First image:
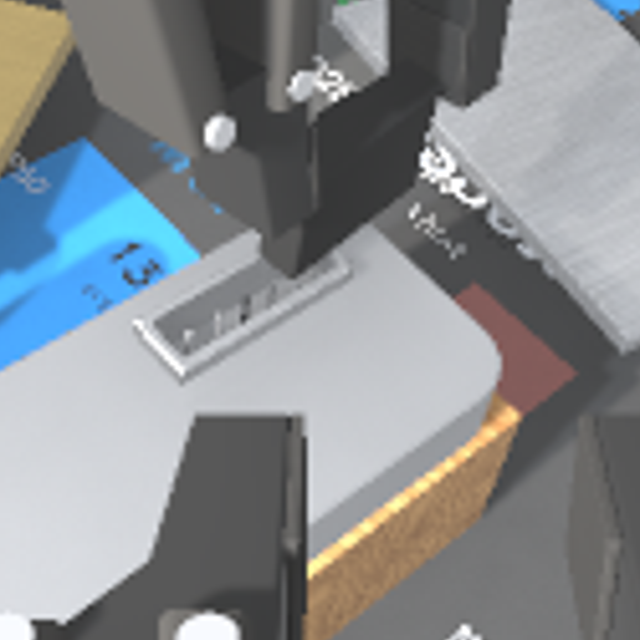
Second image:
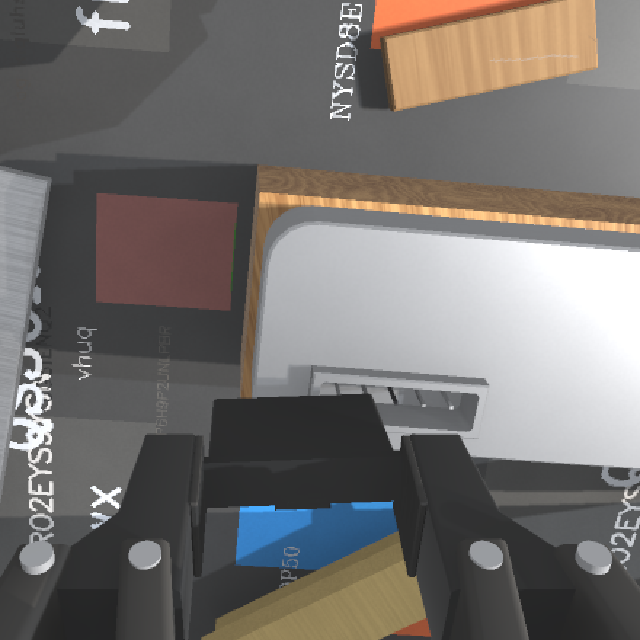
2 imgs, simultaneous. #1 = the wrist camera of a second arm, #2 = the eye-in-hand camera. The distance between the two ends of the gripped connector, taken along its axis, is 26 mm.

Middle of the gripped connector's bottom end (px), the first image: (338, 218)
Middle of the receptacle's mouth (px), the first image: (247, 292)
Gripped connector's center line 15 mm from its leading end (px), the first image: (351, 162)
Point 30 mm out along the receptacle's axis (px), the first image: (264, 172)
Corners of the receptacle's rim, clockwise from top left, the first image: (149, 322), (306, 231), (340, 264), (183, 359)
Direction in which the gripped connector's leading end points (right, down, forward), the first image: [-0.15, 0.67, 0.73]
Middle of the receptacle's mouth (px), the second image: (397, 407)
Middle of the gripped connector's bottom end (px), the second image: (293, 414)
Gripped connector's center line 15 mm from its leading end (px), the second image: (298, 450)
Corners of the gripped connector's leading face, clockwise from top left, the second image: (212, 398), (372, 392), (371, 429), (214, 435)
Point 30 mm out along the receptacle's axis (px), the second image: (431, 490)
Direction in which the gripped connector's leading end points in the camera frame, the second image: [-0.01, -0.30, 0.95]
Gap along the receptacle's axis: 2 mm
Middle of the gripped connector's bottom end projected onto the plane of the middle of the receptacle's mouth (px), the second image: (292, 409)
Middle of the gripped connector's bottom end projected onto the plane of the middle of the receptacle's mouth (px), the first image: (337, 226)
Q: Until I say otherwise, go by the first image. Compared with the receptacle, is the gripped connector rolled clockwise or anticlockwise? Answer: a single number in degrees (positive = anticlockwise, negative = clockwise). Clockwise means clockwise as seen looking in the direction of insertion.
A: 7
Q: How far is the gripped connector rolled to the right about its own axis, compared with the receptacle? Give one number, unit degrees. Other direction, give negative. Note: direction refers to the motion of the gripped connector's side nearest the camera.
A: 7
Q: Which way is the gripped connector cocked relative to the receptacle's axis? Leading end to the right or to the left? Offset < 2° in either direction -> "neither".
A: neither
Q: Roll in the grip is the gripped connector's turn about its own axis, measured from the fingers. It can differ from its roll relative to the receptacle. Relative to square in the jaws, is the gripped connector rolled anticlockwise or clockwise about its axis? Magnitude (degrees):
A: Anticlockwise, 2°
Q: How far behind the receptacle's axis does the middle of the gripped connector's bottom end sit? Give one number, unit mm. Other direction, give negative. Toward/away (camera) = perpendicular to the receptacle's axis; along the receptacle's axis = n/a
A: 18
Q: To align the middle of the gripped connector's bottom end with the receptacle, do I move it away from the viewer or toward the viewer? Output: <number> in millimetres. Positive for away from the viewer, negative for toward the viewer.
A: -18
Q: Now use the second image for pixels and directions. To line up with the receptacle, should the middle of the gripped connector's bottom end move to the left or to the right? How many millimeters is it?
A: Right, 22 mm
